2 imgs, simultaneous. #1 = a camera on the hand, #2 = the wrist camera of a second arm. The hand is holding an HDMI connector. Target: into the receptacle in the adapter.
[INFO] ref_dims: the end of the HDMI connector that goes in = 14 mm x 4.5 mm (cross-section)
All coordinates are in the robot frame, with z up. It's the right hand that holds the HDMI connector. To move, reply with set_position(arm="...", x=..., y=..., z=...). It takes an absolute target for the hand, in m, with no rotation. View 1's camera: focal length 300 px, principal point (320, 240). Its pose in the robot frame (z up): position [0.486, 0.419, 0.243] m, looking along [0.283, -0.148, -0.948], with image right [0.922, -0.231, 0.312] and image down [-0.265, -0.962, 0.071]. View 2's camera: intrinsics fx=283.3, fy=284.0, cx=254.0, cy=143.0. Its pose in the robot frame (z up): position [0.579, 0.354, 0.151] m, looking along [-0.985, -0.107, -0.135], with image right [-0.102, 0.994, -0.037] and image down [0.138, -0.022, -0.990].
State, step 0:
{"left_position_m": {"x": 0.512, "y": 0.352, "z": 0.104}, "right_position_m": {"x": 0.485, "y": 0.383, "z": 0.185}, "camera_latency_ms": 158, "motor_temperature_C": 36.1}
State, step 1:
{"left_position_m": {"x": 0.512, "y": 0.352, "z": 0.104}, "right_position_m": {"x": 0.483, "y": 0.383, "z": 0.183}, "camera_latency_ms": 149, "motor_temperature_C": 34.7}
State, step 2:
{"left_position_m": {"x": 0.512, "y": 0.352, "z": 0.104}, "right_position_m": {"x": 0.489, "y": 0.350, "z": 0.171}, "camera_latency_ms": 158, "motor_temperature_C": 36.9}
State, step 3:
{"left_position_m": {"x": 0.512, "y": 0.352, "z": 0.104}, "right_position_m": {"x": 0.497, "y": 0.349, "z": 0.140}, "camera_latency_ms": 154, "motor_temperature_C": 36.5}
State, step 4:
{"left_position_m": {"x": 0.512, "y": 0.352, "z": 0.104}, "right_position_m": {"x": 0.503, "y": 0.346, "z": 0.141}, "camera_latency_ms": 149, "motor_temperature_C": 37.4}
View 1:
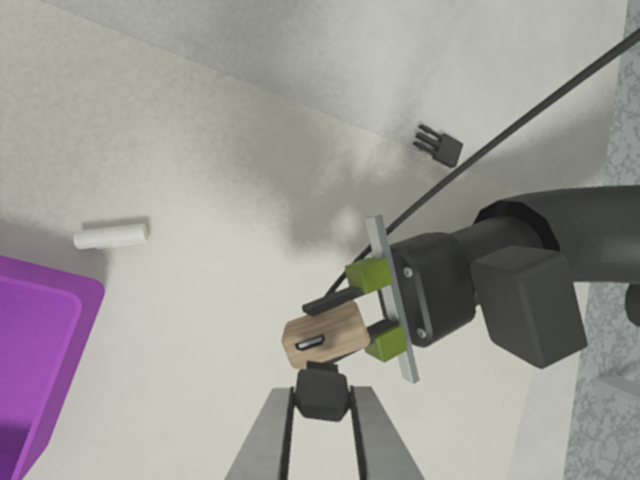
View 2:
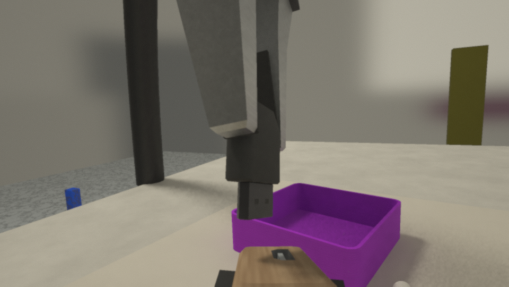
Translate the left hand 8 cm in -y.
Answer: set_position(arm="left", x=0.512, y=0.272, z=0.104)
